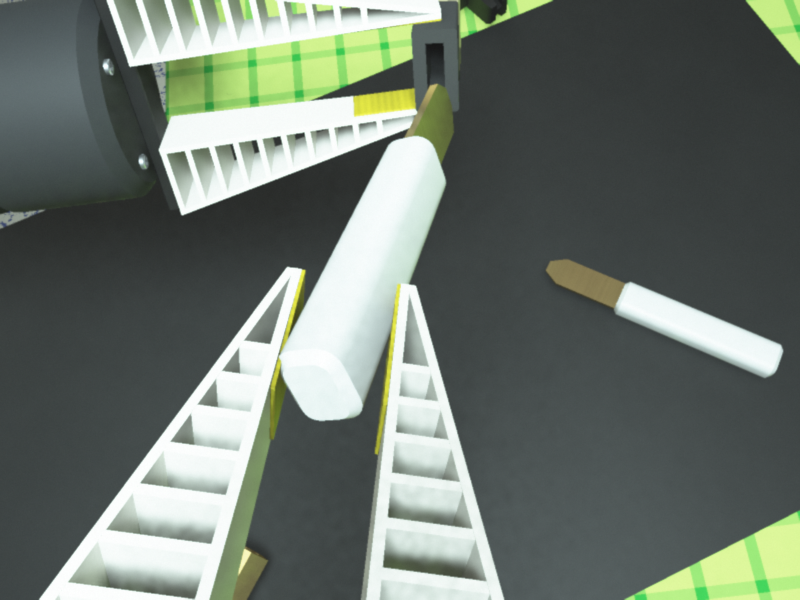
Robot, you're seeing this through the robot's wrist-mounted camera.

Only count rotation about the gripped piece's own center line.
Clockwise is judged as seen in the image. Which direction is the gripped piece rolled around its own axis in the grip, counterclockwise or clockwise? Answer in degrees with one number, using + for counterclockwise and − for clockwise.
27
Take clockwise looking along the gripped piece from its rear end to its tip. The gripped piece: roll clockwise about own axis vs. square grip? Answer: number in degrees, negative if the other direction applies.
-27
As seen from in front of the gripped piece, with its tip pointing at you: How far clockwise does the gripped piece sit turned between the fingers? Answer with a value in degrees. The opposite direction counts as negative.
27
